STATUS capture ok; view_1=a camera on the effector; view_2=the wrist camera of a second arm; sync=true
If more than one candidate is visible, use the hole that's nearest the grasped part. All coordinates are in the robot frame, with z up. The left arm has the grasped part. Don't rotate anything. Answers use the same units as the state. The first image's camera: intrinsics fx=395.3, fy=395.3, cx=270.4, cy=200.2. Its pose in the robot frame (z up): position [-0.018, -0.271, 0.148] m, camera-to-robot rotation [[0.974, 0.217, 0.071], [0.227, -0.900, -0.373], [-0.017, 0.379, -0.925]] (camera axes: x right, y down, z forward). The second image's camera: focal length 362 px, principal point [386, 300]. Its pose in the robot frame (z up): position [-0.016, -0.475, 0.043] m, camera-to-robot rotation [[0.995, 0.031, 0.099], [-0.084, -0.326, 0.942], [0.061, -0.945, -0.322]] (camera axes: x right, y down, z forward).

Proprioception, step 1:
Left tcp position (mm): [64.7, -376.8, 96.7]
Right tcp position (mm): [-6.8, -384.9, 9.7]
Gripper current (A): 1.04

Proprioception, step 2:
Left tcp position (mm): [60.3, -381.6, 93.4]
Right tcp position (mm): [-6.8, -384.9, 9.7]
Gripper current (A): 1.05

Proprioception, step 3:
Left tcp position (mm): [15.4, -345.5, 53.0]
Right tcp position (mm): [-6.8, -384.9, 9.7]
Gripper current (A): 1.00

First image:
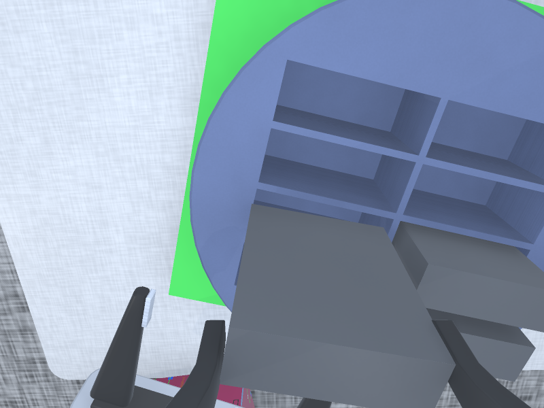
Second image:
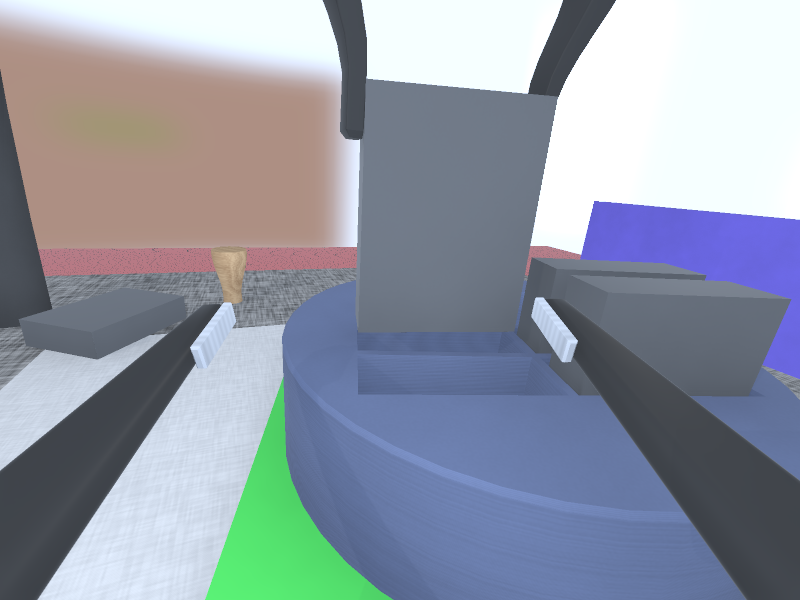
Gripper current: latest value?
1.00 A
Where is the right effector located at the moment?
[-6.8, -384.9, 9.7]
